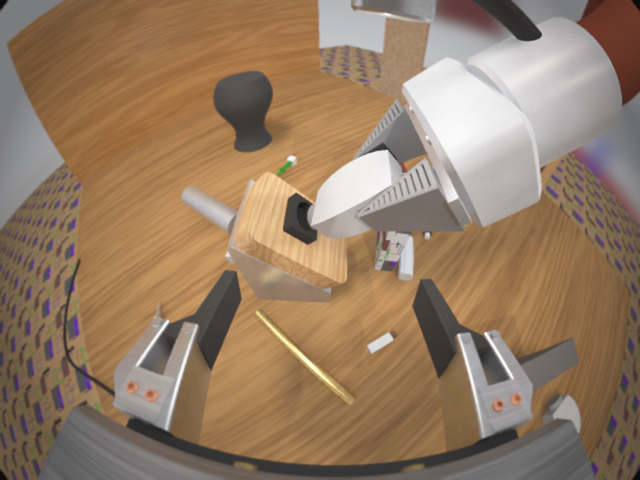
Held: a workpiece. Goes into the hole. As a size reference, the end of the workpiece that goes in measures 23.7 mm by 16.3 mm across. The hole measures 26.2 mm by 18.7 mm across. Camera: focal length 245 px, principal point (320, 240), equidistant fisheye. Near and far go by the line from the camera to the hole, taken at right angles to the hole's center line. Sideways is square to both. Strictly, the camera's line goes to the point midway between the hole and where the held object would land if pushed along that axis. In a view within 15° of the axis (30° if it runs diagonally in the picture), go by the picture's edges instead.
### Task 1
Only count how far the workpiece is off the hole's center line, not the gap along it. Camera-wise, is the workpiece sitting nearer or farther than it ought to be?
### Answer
farther
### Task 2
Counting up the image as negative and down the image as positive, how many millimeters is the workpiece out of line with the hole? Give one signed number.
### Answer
+4.7 mm
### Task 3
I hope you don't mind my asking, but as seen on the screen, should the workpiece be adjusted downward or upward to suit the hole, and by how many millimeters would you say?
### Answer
Upward, 4.7 mm
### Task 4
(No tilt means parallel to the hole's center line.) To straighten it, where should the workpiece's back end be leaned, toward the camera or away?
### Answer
It should be leaned away from the camera.
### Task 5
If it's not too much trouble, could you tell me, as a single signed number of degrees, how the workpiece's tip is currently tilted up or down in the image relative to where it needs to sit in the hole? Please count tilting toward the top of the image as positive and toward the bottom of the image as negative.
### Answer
+2°
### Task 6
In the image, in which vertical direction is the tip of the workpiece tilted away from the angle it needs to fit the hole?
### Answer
Up
